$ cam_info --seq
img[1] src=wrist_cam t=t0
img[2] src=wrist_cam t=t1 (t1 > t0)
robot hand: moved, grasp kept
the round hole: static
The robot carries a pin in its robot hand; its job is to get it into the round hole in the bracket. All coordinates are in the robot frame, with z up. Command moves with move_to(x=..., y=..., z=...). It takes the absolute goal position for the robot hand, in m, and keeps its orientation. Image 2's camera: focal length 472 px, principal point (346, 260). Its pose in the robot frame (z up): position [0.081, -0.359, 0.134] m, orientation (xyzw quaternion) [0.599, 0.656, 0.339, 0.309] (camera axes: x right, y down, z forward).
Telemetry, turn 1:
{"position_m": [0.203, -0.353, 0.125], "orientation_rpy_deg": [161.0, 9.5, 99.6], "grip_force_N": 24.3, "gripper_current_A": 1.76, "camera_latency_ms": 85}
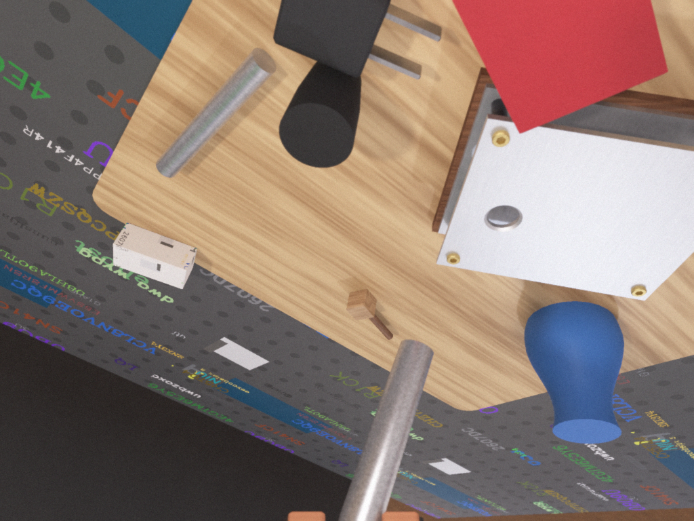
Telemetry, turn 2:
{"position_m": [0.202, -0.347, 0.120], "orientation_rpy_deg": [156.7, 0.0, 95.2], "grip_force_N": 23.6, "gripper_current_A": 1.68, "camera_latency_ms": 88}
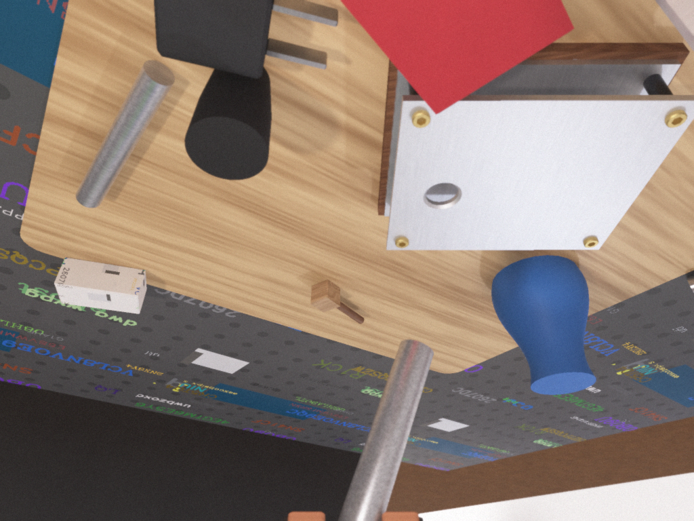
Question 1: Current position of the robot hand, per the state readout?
[0.202, -0.347, 0.120]
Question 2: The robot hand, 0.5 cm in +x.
move_to(x=0.207, y=-0.347, z=0.120)
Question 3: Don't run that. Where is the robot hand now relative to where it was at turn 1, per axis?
[-0.001, 0.006, -0.005]
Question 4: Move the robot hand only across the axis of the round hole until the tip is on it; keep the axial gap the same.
move_to(x=0.198, y=-0.335, z=0.120)
